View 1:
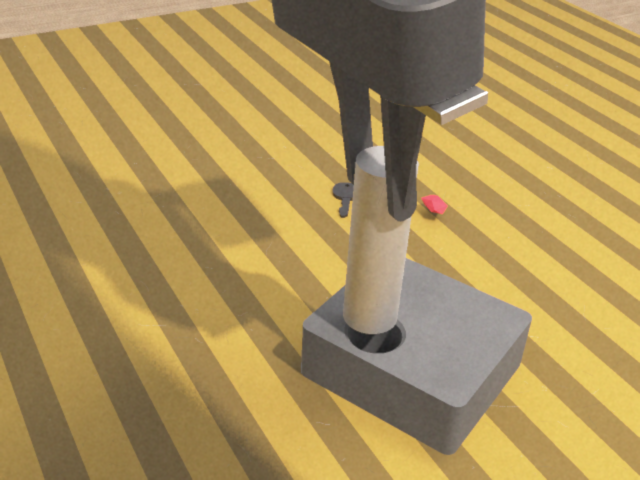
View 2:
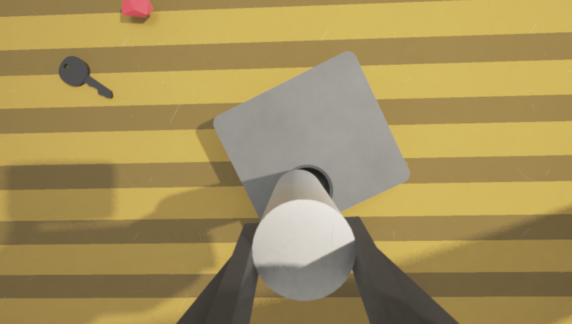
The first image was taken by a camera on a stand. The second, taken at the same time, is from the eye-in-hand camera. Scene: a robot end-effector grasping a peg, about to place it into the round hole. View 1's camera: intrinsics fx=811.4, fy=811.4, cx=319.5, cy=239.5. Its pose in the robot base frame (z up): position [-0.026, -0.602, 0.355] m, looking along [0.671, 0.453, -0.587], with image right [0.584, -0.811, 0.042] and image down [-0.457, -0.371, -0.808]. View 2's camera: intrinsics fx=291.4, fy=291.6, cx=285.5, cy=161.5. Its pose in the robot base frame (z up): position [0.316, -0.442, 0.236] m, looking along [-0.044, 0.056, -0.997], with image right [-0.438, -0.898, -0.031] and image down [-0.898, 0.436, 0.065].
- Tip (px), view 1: (370, 315)
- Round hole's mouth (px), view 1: (375, 331)
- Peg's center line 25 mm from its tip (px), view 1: (373, 281)
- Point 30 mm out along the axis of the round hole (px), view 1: (379, 291)
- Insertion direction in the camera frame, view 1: [-0.04, 0.81, 0.59]
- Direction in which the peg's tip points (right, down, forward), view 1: [-0.05, 0.81, 0.59]
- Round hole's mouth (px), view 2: (307, 190)
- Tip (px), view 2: (298, 193)
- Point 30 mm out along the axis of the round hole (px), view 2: (309, 199)
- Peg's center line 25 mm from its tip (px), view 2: (299, 200)
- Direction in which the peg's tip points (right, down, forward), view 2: [0.03, -0.06, 1.00]
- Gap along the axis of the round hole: 8.2 mm
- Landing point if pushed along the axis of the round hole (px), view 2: (298, 191)
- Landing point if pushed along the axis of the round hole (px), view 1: (369, 325)
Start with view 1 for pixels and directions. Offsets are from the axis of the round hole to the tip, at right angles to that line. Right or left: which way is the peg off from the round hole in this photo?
It's off to the left.
